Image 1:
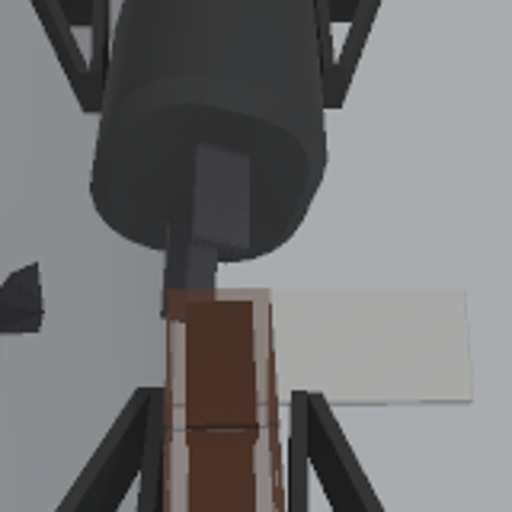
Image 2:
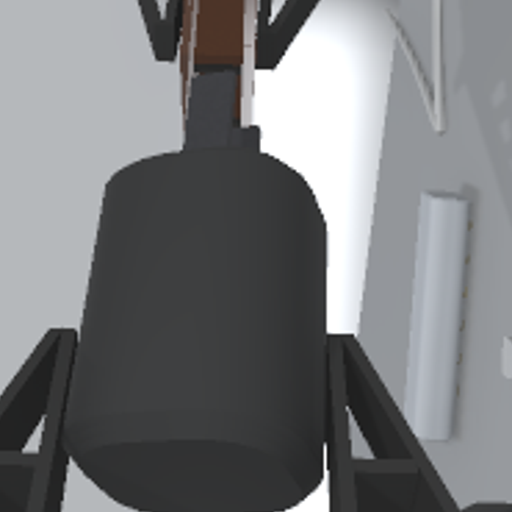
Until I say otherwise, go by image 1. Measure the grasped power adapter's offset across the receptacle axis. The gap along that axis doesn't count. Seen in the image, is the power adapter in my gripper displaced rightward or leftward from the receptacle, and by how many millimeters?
Leftward, 2 mm
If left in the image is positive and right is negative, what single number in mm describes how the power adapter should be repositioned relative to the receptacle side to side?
-2 mm
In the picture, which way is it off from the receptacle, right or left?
left
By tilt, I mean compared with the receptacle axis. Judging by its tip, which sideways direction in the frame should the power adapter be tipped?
Right
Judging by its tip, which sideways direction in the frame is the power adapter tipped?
Left
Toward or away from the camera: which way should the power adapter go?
Away from the camera
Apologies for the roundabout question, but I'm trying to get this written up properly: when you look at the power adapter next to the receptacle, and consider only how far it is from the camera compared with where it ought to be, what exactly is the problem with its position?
It's too close to the camera
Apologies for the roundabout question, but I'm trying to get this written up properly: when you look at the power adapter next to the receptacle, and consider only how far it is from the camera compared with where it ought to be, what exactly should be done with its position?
Move it farther from the camera
